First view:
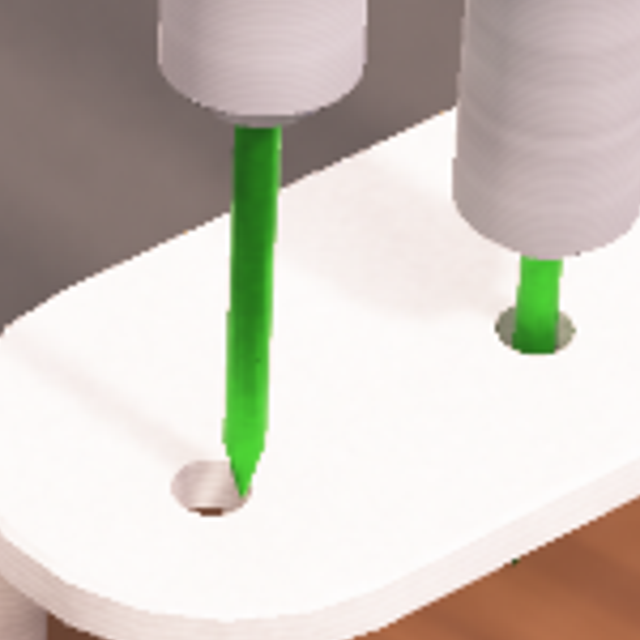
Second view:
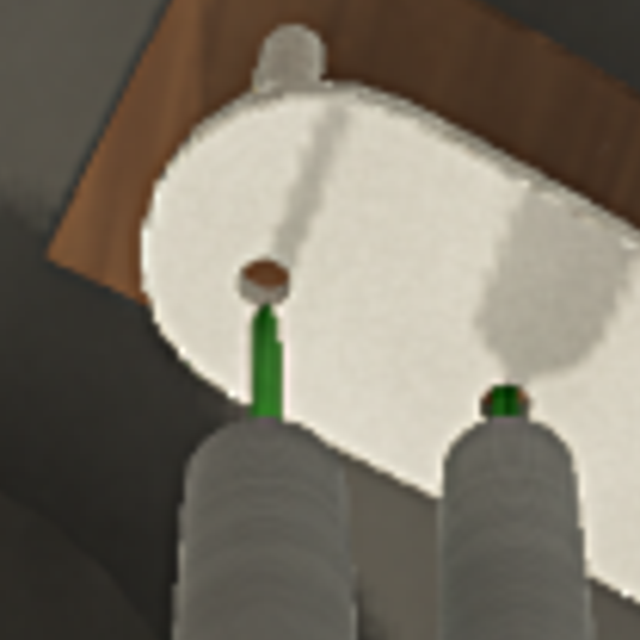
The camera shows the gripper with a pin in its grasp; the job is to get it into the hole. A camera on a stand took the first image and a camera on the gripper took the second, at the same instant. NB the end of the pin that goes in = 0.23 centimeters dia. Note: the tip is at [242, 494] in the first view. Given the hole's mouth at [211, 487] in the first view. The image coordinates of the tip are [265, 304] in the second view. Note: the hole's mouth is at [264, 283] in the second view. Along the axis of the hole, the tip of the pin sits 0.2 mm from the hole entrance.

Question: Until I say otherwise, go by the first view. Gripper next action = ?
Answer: Swing the pin's back end 6° closer to the camera, pivoting on its tip. Move the pin 1.6 mm left. Then slide it straight in.
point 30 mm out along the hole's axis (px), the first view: [231, 24]
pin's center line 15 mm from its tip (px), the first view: [252, 251]
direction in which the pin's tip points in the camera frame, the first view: [-0.03, 0.79, 0.61]
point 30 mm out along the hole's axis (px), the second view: [216, 515]
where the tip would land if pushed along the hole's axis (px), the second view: [265, 303]
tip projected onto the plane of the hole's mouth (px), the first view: [242, 496]
